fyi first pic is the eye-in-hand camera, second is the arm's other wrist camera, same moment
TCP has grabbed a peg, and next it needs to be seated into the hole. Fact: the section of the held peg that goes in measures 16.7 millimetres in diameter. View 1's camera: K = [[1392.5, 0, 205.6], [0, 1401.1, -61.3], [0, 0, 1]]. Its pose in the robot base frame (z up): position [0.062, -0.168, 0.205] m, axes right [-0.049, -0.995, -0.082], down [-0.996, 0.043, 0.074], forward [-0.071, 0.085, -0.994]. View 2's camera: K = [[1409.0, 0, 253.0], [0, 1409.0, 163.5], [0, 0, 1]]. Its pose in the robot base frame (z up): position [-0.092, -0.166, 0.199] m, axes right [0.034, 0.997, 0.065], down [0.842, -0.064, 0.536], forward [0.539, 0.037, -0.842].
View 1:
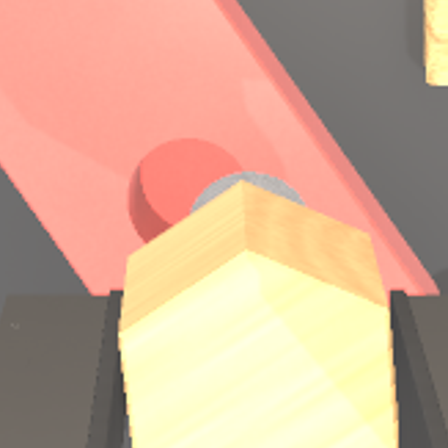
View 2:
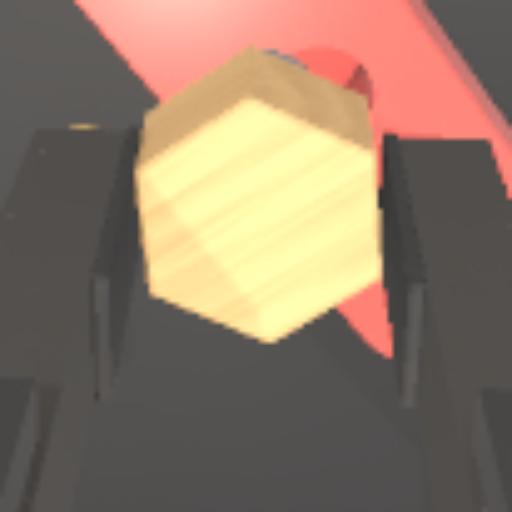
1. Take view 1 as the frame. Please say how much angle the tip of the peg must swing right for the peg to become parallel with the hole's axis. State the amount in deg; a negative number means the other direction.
6.7
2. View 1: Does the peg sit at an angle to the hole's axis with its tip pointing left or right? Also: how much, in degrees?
6.7° left
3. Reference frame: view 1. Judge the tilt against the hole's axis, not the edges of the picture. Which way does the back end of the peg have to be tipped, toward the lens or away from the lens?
Toward the lens
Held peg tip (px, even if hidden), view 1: [248, 224]
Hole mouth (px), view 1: [189, 200]
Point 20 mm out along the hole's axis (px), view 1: [174, 243]
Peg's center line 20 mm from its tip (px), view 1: [253, 294]
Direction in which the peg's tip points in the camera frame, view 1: [0.00, -0.22, 0.97]
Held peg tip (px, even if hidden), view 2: [262, 98]
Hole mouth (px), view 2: [316, 98]
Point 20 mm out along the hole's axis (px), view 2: [331, 171]
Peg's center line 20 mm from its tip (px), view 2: [261, 152]
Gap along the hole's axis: 3.4 mm
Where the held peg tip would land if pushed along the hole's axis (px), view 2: [261, 87]
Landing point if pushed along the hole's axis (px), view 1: [250, 217]
